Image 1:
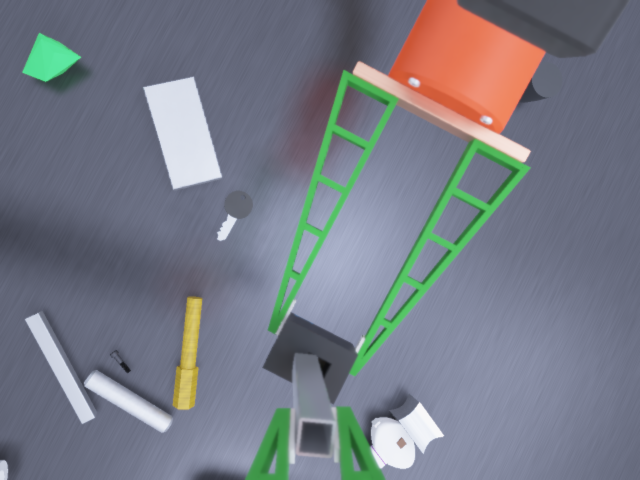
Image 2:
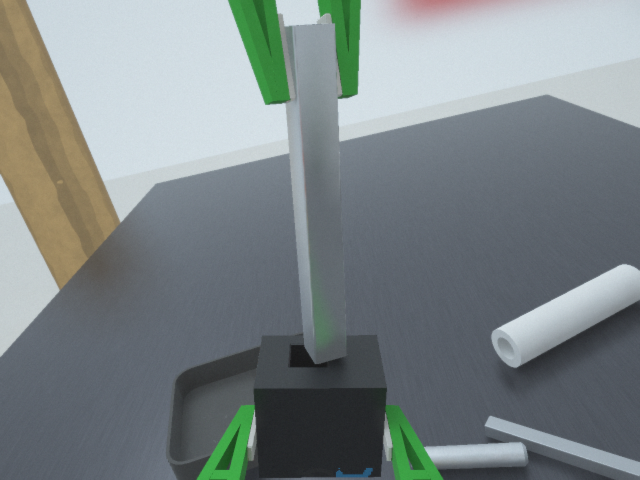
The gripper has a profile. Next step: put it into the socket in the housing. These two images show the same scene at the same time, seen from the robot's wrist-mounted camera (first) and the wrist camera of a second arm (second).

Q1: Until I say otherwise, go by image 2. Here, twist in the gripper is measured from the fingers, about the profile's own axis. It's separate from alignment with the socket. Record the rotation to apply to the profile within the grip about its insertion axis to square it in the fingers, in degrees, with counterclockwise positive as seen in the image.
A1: +8°
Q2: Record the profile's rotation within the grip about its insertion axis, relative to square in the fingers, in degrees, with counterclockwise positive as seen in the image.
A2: -8°
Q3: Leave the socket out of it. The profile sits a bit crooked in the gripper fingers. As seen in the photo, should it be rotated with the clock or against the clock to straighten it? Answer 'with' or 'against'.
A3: against
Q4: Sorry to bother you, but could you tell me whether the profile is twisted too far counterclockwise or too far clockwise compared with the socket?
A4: Counterclockwise
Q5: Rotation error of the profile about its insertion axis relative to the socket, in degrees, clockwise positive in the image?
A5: -21
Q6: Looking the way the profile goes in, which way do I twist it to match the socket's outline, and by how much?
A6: Clockwise, 21°
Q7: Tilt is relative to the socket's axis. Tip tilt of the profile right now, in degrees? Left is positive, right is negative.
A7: -3°
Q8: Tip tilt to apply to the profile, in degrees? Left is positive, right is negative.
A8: +3°
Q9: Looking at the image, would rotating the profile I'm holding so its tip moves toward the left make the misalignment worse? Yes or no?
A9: No
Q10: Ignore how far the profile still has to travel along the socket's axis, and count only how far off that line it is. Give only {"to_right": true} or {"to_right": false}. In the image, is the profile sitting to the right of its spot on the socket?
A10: {"to_right": true}
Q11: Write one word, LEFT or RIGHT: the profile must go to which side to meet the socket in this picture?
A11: LEFT
